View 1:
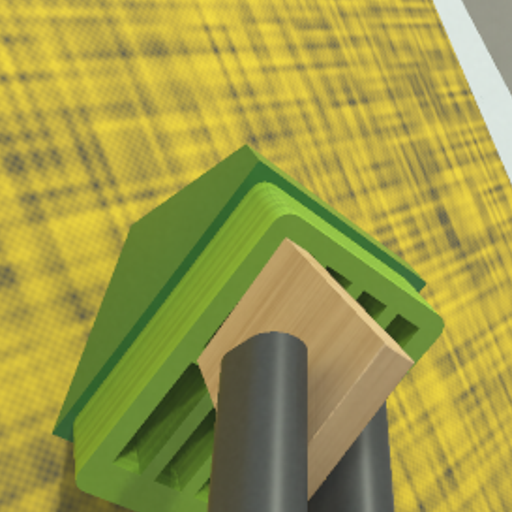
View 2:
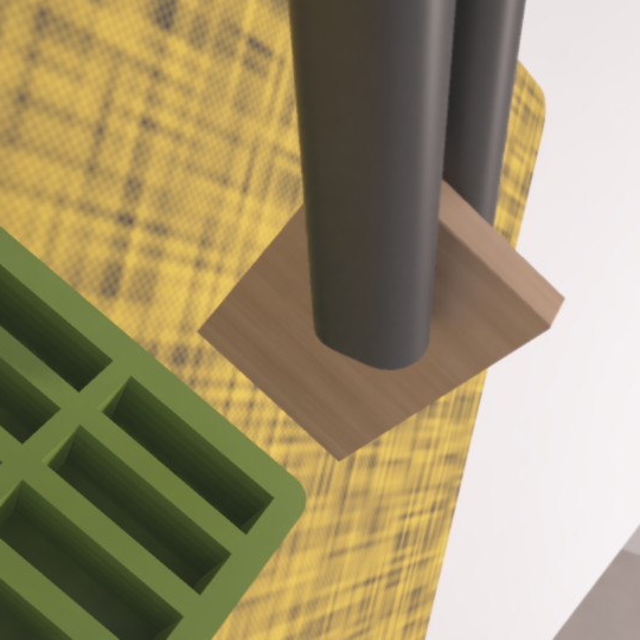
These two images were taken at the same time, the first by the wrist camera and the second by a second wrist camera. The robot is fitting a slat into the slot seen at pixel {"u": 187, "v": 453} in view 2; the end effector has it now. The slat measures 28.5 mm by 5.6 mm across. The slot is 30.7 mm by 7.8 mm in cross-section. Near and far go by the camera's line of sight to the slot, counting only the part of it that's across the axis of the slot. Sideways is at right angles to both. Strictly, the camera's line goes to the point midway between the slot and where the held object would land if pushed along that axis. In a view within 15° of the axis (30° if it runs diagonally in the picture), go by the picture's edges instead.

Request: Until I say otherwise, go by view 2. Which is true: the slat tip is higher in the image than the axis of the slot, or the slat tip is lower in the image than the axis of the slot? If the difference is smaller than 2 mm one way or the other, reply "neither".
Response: Higher
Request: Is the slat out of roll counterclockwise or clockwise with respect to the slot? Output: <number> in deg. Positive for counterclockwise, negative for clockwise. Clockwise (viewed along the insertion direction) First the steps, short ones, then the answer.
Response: Across its tip, its midline runs from (207, 321) to (347, 449)
Matched to the slot, that would run from (208, 320) to (346, 449)
So it's rolled about 0°
=> 0
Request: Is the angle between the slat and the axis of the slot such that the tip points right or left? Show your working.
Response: Tip at (278, 385)
30 mm back along its center line: (383, 293)
If it were straight, that would be at (360, 289)
The difference has a component of 23.6 px right
At about 7.69 px/mm, that's 23.6 / 7.69 = 3.1 mm
Its rear end leans asin(3.1 / 30) = 6° that way, so its tip points left
=> Left
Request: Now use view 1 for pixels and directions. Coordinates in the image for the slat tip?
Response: (252, 306)
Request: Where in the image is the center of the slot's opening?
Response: (258, 303)
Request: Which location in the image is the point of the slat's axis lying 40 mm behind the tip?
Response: (318, 413)
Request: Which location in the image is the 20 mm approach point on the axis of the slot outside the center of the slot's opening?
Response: (283, 351)
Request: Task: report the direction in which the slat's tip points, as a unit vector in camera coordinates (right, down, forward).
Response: [-0.29, -0.35, 0.89]
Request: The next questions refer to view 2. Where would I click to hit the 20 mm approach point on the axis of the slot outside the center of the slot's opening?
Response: (222, 408)
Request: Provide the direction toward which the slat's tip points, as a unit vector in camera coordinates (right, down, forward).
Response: [-0.50, 0.45, 0.74]
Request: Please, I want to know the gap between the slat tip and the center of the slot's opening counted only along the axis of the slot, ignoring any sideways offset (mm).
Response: 17.5 mm
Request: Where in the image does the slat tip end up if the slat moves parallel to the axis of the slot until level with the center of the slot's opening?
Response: (243, 426)
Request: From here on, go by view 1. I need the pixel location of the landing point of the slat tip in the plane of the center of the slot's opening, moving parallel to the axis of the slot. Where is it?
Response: (232, 267)
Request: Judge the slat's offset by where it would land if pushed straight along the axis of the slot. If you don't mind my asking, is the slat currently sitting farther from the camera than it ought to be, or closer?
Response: closer
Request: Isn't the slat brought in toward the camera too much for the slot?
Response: Yes
